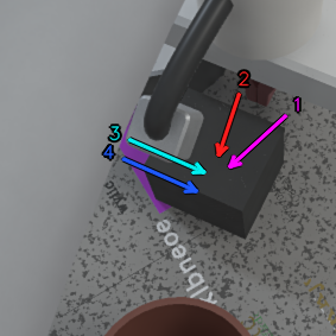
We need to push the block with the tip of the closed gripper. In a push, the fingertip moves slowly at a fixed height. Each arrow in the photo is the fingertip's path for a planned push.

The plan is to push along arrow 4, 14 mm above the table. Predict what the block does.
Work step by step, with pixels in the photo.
The push goes from (123, 159) to (195, 190).
In the photo, it goes mostly right.
The center of mass is at (217, 164). Projected to the push's height, it's at (218, 173).
The push's line passes below the center of mass.
Pushing right, below the center of mass, turns it counterclockwise.
Answer: It slides, and turns counterclockwise by about 20° (seen from above).
